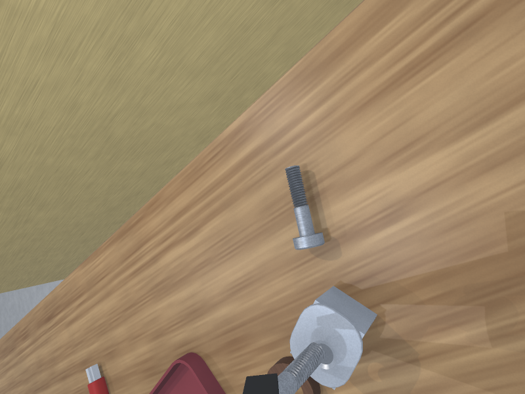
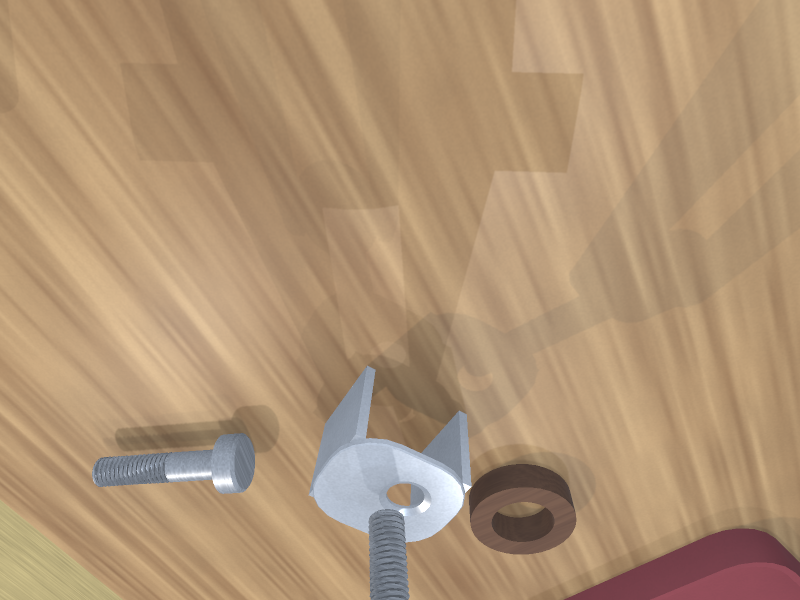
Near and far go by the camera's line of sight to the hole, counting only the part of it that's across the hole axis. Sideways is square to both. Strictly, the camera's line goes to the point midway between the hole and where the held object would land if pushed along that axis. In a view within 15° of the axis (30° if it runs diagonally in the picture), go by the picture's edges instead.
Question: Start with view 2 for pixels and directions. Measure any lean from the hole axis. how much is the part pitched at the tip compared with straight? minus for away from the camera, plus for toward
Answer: +6.7°
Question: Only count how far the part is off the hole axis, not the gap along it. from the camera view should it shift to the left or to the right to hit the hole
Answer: to the right
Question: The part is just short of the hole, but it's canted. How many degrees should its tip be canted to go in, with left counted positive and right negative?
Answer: -6.6°
